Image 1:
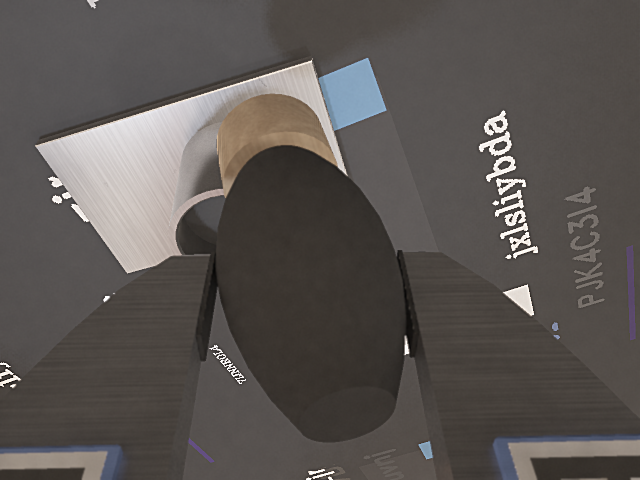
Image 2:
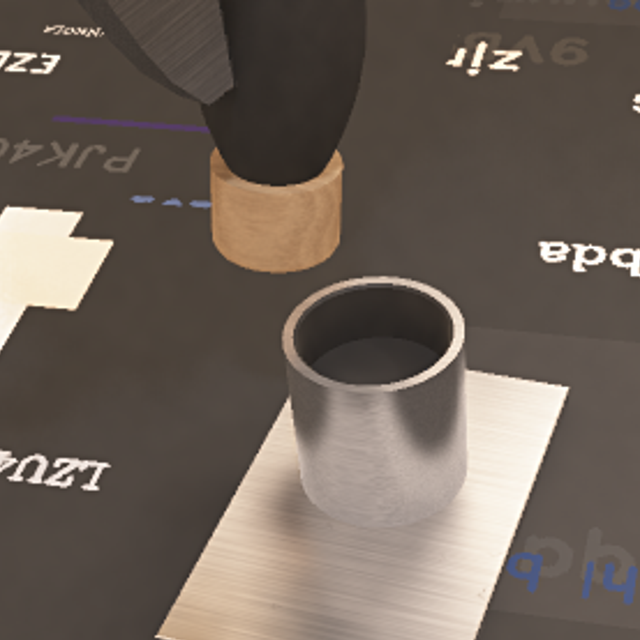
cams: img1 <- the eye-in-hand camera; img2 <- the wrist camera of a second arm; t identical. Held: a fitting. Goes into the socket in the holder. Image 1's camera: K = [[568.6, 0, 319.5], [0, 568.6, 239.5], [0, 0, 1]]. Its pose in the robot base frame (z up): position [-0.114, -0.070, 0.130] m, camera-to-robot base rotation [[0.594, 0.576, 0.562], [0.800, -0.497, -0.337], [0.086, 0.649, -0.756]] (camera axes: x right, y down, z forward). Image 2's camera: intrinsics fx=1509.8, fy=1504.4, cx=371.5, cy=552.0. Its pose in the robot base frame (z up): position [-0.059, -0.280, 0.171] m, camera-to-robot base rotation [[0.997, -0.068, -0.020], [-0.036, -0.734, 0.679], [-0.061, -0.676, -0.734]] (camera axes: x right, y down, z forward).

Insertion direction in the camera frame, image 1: [-0.09, -0.65, 0.76]
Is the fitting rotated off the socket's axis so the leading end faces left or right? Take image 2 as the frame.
Left
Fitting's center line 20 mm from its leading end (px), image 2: (276, 109)
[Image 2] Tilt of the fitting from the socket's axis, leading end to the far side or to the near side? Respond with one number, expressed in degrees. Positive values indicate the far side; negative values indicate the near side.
-4.4
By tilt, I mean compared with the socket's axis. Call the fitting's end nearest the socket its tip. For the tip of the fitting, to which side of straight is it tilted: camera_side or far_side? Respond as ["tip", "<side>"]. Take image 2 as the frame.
["tip", "camera_side"]
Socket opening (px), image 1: (231, 239)
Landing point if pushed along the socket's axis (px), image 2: (277, 247)
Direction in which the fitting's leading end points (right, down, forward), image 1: [-0.22, -0.67, 0.71]
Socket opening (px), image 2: (373, 332)
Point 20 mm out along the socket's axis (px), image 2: (363, 206)
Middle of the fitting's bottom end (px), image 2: (276, 240)
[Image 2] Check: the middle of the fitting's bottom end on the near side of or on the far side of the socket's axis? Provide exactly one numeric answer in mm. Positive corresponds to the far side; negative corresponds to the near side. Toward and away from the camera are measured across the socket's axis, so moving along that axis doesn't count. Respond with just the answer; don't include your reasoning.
+21.3
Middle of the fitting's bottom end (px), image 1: (269, 139)
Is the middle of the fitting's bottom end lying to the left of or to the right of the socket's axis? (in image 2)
Left
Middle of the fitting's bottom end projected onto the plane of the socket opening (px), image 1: (269, 135)
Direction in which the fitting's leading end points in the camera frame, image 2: [-0.05, 0.74, 0.67]
